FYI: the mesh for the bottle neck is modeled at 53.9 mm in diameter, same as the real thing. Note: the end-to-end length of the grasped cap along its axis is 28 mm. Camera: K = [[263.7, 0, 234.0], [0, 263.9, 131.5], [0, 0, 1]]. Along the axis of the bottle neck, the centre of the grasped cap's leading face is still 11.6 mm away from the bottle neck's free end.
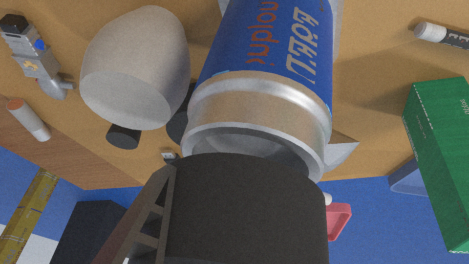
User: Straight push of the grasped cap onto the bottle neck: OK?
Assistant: No. Swing the grasped cap's rear end 3° left and 5° farther from the camera, pivoting on its leading end. Move the grasped cap 0.8 mm right and 2.9 mm closer to the camera. Then push it straight on.
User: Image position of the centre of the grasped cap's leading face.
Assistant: (239, 198)
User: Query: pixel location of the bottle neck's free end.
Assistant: (248, 167)
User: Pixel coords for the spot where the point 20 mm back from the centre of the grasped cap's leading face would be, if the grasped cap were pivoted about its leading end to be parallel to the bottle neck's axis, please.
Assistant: (227, 258)
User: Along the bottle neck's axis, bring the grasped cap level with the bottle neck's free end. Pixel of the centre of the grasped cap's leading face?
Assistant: (245, 170)
